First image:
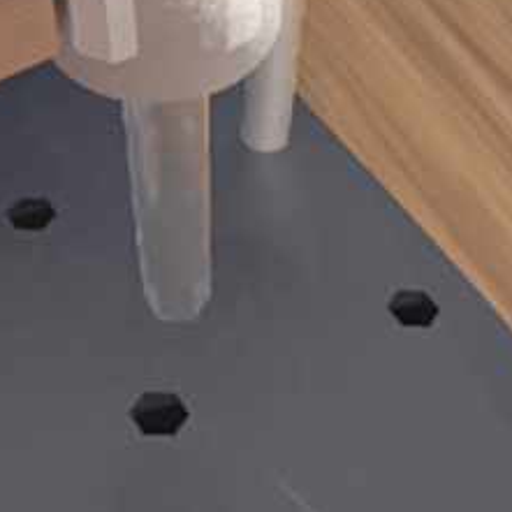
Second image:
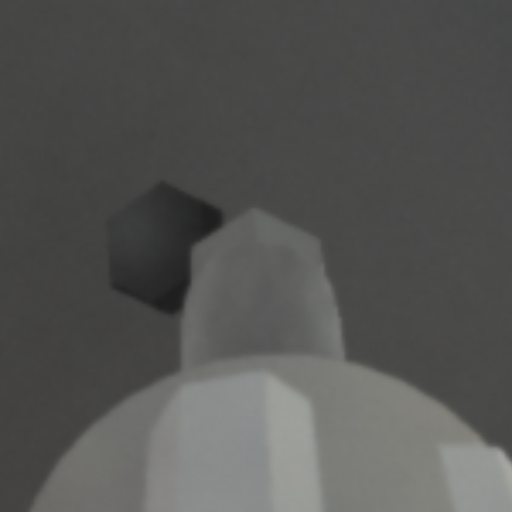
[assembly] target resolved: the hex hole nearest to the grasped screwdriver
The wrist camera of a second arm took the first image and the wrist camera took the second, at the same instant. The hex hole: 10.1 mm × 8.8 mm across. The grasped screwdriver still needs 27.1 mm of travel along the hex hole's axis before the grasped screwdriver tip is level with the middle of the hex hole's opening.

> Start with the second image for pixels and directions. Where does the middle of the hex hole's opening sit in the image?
[166, 248]
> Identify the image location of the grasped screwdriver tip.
[257, 276]
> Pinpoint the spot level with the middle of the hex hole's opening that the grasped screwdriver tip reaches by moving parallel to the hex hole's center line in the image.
[199, 245]
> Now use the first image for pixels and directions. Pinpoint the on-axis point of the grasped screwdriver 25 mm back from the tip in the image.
[171, 200]
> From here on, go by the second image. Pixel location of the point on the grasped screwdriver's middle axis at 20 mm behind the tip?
[263, 363]
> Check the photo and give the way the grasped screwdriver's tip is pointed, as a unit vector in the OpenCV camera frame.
[0.02, -0.22, 0.97]
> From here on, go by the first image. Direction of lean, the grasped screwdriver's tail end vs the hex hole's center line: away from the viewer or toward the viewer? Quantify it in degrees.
12.5° toward
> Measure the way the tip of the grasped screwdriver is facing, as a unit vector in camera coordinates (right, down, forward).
[0.02, 0.43, 0.90]
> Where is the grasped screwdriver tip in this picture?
[177, 297]
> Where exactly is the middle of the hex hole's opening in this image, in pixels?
[159, 413]
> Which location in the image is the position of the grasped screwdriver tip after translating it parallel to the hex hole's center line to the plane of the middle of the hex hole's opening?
[172, 407]
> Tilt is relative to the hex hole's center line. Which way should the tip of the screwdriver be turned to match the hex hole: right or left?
Left
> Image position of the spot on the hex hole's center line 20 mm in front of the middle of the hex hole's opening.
[161, 334]
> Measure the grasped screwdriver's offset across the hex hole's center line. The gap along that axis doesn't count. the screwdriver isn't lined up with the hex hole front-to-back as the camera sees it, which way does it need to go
forward, toward the camera
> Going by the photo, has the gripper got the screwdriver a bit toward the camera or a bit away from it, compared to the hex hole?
A bit away from the camera, 1.3 mm.
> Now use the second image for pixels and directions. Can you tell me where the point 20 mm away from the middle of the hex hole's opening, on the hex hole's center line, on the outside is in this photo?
[205, 271]
